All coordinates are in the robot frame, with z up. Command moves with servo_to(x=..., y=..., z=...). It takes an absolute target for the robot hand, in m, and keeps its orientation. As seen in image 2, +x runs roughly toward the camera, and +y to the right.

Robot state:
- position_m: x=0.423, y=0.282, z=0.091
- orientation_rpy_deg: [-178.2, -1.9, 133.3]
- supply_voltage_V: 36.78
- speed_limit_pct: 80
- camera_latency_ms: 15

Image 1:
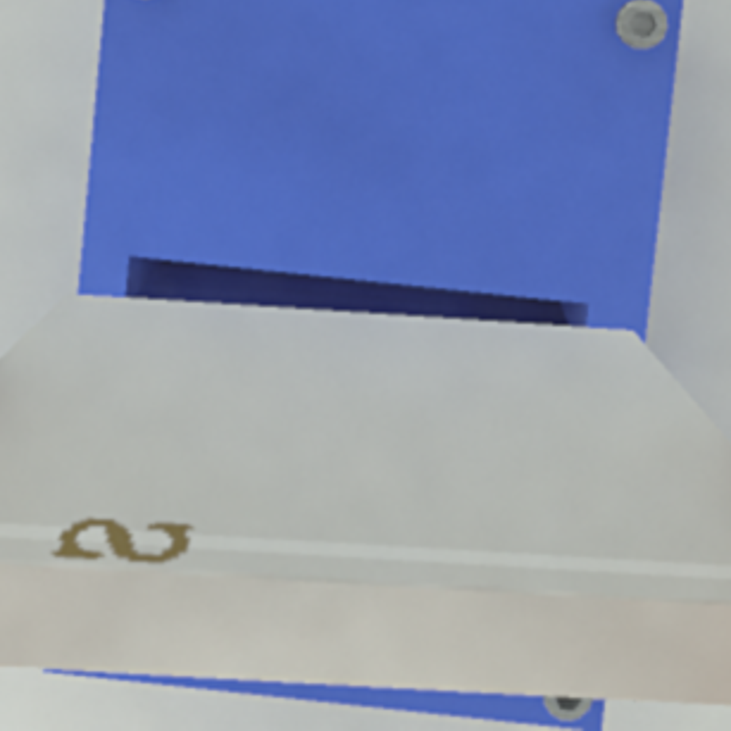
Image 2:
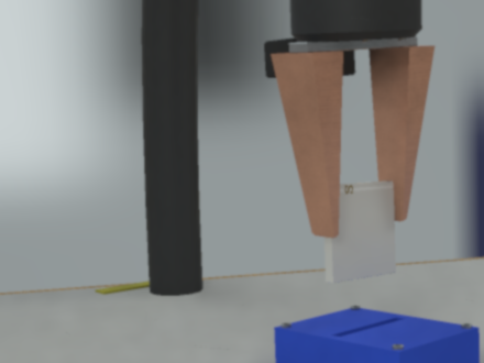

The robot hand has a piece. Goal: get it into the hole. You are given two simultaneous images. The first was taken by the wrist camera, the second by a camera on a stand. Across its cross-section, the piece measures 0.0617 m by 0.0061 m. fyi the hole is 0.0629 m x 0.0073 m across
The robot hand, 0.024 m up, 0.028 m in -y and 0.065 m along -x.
servo_to(x=0.358, y=0.254, z=0.115)
